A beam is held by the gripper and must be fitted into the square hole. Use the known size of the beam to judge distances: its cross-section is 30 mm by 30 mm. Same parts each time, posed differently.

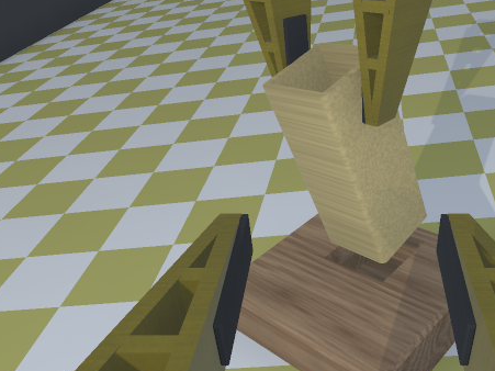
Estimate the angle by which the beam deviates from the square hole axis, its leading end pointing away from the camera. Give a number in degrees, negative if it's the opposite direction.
6
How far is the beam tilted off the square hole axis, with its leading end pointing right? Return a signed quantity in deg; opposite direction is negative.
9
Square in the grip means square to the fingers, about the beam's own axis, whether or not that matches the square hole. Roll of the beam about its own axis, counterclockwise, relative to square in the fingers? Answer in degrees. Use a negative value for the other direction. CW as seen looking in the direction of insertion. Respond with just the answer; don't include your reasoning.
-3
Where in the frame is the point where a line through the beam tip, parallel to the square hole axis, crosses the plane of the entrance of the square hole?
(382, 257)
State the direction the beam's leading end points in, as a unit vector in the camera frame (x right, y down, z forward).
[0.29, 0.75, 0.60]
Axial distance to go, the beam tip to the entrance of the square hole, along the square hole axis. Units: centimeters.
1.57 cm

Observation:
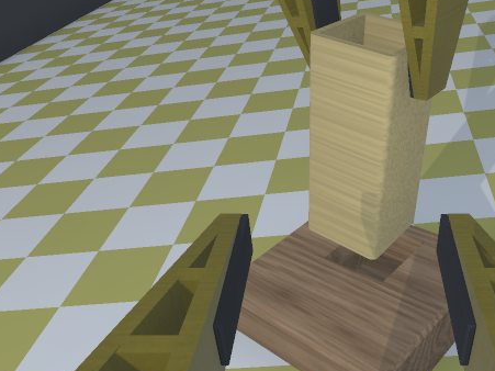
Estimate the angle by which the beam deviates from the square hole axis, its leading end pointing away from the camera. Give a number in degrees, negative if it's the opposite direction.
3
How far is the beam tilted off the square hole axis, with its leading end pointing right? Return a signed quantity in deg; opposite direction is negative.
-11
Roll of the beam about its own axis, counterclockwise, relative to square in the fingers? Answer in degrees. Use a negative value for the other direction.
6
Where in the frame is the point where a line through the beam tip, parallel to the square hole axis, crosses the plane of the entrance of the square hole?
(369, 276)
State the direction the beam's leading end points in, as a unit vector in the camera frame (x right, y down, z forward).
[-0.05, 0.82, 0.57]
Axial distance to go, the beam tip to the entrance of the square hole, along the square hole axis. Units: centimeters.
2.62 cm

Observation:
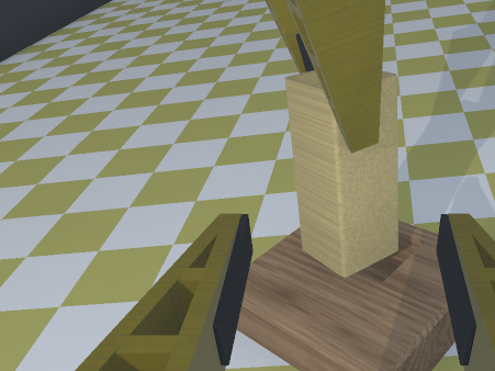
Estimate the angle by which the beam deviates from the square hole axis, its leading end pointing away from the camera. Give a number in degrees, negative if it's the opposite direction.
-5
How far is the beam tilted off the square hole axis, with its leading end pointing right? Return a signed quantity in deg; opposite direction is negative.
-5
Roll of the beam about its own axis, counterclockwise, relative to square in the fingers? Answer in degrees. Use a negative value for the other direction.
20
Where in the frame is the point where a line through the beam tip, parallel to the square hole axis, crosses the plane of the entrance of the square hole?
(351, 258)
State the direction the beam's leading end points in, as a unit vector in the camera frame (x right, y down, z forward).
[0.05, 0.90, 0.44]
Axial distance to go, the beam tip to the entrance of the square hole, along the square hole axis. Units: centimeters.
0.53 cm

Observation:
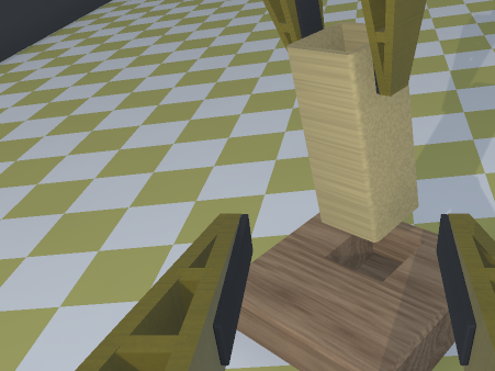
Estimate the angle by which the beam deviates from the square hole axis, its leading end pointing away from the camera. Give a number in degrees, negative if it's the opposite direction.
0
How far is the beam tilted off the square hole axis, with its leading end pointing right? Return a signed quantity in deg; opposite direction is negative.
0
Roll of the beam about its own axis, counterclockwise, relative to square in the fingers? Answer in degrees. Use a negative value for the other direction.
0
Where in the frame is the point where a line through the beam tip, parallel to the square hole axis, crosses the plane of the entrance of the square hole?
(375, 249)
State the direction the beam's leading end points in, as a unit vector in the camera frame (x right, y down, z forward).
[0.14, 0.84, 0.52]
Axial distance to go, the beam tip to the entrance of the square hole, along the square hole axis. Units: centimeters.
1.91 cm

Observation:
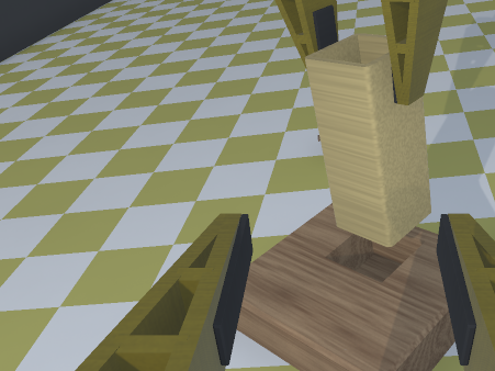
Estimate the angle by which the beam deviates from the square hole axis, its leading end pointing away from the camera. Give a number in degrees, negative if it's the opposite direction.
0
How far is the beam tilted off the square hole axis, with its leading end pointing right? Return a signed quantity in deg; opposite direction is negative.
0
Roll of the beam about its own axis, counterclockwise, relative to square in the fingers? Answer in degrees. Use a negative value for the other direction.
-3
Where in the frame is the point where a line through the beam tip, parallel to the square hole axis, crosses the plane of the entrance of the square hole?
(386, 242)
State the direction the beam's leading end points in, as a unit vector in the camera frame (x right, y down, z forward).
[0.15, 0.84, 0.52]
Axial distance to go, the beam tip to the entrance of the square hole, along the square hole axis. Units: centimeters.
1.31 cm

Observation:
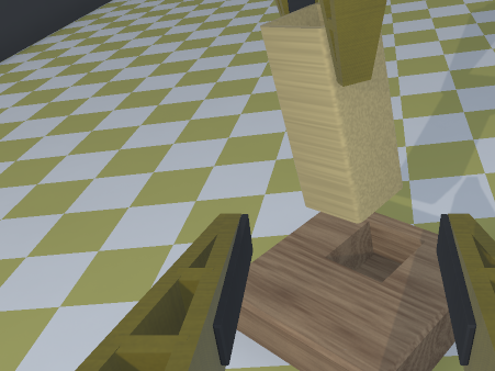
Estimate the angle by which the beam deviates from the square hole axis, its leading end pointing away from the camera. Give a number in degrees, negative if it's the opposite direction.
-1
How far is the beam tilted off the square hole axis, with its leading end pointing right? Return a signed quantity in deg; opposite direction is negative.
2
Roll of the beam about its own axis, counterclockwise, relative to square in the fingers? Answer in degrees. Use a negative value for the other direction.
26
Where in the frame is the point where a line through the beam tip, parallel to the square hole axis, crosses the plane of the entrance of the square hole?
(362, 248)
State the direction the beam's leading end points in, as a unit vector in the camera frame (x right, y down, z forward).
[0.17, 0.84, 0.51]
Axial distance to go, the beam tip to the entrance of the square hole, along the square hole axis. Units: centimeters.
2.70 cm

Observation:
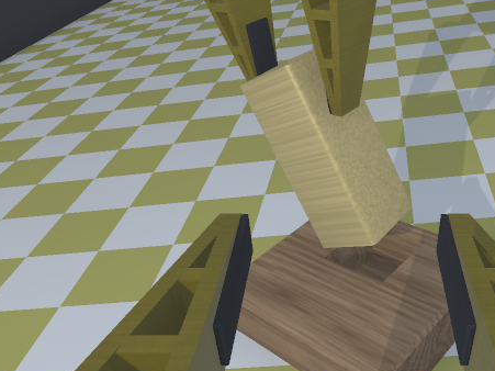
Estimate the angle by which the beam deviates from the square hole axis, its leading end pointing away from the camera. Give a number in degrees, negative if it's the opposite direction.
-13
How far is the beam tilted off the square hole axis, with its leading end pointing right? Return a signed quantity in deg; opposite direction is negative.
16
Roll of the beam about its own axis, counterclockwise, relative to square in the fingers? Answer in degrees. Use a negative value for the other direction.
5
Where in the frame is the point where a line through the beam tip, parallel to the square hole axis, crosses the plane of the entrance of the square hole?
(371, 253)
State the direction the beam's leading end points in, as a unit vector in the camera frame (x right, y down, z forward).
[0.42, 0.86, 0.29]
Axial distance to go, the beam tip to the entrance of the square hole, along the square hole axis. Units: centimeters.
1.40 cm

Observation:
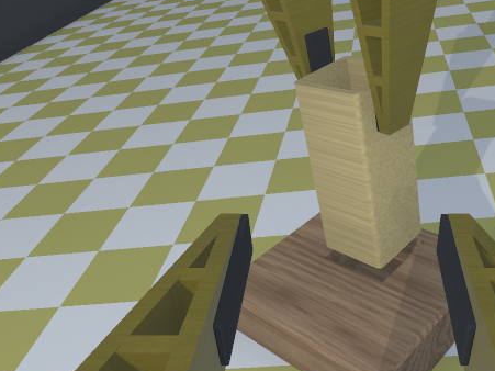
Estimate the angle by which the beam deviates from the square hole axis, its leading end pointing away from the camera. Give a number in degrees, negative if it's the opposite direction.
0
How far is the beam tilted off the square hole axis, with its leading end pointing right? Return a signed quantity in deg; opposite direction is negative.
0
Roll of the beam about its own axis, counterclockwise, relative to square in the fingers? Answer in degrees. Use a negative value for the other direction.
8
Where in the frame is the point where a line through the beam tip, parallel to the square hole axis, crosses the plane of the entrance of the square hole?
(375, 248)
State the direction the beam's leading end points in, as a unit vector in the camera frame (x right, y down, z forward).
[0.14, 0.84, 0.53]
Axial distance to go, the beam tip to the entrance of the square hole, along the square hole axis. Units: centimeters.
0.60 cm
